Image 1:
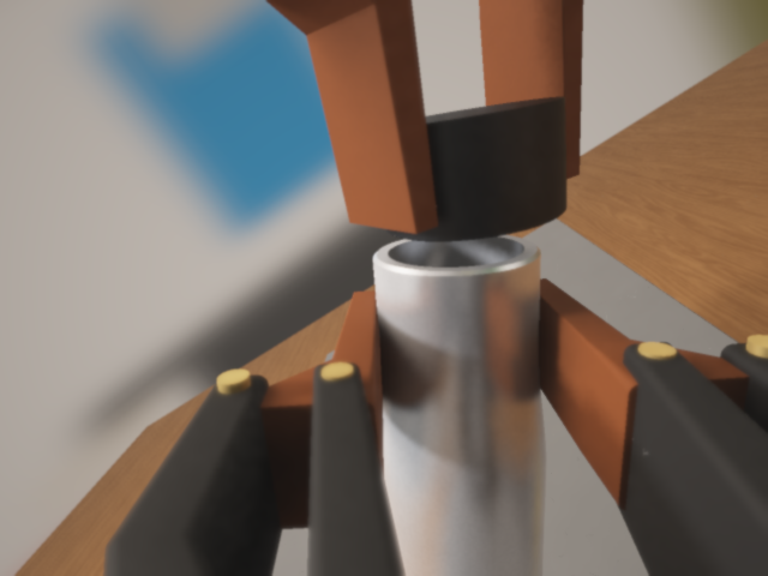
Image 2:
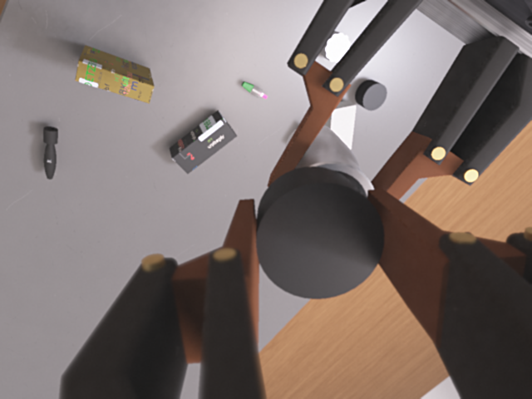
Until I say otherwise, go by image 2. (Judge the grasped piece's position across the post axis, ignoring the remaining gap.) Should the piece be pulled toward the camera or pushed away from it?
pulled

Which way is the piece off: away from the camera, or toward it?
away

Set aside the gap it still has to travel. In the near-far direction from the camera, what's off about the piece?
It's too far from the camera.

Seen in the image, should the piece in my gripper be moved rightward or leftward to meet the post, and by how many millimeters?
Rightward, 7.7 mm

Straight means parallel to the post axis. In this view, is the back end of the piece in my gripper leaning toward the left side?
No
